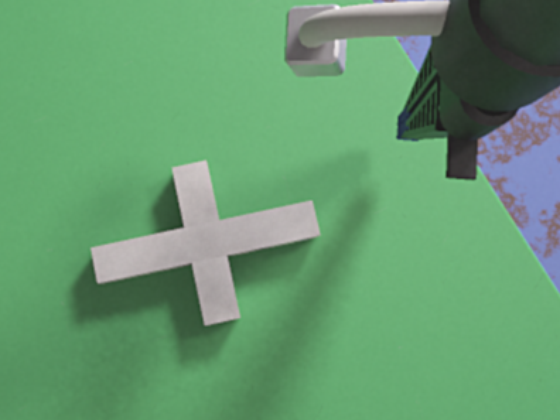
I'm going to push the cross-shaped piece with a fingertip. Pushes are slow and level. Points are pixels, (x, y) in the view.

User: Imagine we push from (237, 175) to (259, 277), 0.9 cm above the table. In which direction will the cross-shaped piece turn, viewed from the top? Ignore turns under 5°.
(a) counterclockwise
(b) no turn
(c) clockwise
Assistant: c
